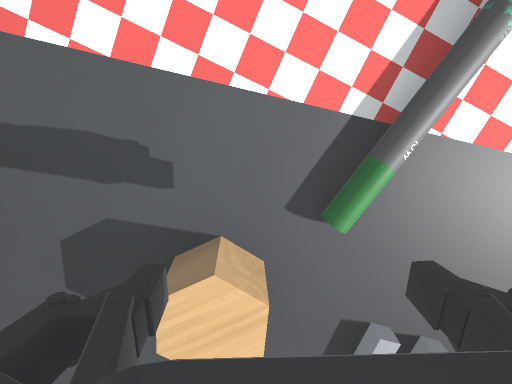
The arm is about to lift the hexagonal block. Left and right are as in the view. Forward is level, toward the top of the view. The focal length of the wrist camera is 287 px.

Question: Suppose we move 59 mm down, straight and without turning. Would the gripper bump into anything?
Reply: Yes

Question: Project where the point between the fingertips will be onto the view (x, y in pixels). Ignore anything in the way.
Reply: [273, 215]

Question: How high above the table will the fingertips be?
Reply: 7 mm
